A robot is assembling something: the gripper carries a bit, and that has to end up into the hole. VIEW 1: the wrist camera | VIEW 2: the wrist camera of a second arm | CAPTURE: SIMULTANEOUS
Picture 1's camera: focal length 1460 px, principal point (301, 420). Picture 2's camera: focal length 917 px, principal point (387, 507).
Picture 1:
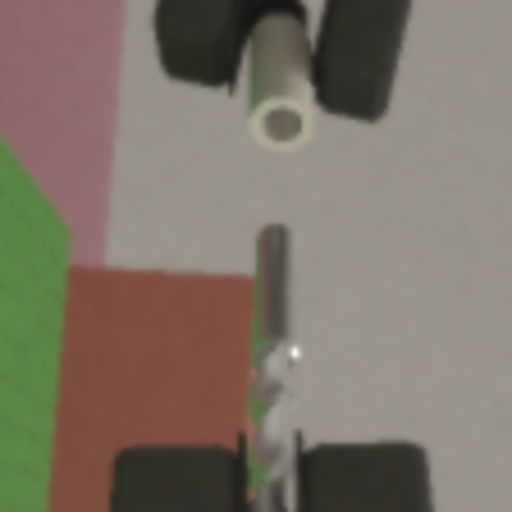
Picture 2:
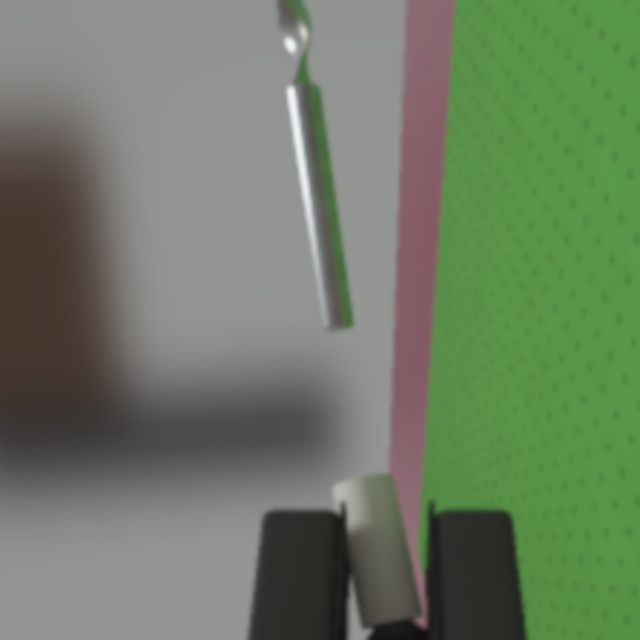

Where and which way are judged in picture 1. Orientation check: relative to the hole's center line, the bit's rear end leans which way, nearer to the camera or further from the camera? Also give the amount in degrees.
Nearer, 19°
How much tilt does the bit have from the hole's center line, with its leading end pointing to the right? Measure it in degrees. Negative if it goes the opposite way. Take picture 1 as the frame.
1
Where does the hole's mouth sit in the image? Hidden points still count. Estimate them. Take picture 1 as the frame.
(282, 125)
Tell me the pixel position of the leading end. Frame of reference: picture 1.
(276, 241)
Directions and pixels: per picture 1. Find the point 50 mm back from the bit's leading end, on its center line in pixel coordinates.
(273, 482)
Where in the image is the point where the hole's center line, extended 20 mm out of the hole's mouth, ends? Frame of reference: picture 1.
(285, 238)
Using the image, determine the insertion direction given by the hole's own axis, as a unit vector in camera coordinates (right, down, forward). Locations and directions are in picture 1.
[-0.03, -0.73, 0.68]
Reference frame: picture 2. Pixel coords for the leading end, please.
(338, 329)
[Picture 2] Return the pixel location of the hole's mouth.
(363, 483)
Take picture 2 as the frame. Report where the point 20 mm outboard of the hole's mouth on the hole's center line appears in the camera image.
(330, 328)
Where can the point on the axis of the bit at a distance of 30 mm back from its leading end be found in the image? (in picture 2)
(301, 77)
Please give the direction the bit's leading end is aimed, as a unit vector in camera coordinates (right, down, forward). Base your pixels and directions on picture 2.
[0.14, 0.98, 0.15]
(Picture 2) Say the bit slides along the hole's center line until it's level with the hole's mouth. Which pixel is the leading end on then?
(370, 482)
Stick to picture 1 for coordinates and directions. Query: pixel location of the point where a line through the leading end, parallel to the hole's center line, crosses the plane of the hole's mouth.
(273, 128)
